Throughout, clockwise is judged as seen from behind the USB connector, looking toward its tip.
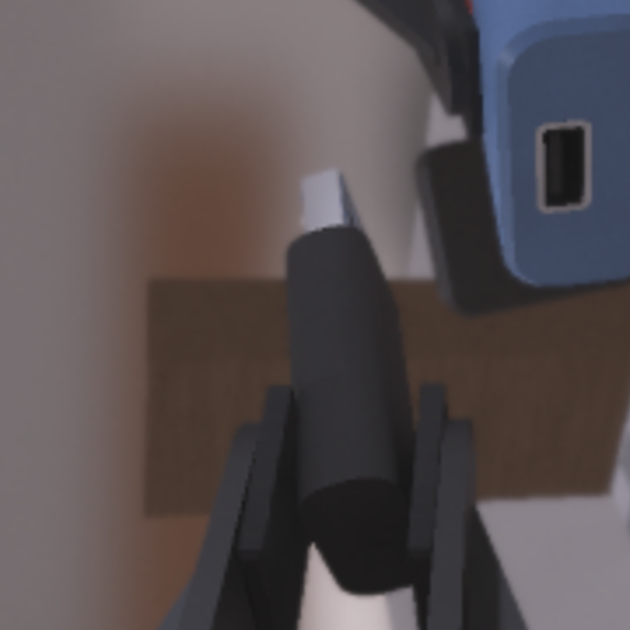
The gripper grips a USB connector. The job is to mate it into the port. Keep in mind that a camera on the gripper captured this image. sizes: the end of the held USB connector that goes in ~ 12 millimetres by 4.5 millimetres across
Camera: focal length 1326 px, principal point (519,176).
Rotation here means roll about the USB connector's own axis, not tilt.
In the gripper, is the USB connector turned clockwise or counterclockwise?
Counterclockwise
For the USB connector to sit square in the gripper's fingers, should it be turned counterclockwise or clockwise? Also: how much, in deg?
Clockwise, 12 degrees
